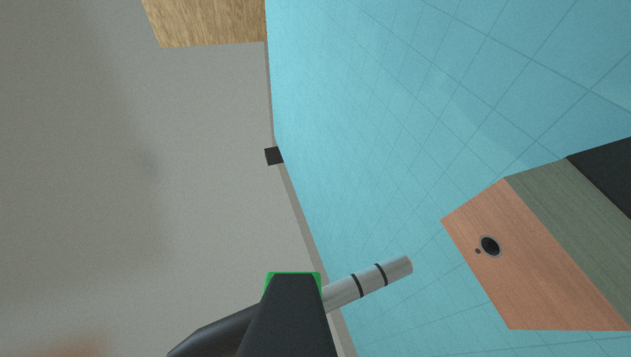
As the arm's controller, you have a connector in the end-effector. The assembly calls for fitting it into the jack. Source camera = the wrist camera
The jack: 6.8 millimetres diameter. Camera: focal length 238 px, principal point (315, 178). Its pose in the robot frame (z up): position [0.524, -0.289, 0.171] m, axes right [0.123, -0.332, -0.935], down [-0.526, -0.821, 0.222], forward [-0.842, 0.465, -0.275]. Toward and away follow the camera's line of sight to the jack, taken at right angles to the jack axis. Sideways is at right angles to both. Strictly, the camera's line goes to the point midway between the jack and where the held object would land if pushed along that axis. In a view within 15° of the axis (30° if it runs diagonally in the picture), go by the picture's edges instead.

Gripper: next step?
Tilt the connector's back end 3° up in the image and 6° towards the camera, pivoting on its leading end. Move the connector 4.5 mm down in the image and 9.8 mm away from the camera. Then guide it straight in.
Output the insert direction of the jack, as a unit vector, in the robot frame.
[0.00, 0.00, -1.00]
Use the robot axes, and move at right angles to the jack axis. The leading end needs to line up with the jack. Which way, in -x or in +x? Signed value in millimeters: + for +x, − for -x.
-9.9
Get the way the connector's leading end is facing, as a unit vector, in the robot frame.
[0.10, 0.05, -0.99]
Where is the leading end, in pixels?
(408, 261)
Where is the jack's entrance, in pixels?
(490, 246)
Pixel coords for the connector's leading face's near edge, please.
(411, 260)
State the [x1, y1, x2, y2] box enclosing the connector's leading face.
[403, 254, 413, 269]
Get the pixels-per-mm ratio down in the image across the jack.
3.2
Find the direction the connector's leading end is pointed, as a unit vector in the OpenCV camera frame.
[0.93, -0.31, 0.21]
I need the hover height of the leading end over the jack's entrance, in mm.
38.5 mm
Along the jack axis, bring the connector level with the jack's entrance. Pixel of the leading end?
(503, 225)
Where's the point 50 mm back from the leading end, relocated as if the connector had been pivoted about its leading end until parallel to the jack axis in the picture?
(230, 330)
